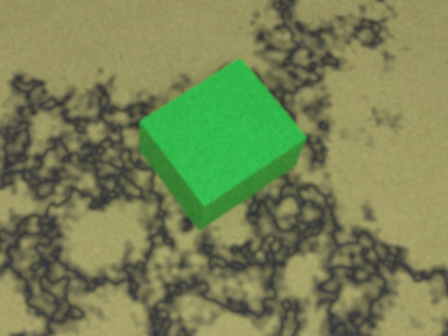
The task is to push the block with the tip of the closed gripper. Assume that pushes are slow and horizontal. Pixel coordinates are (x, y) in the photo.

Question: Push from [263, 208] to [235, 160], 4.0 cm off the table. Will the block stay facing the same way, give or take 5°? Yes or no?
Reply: Yes
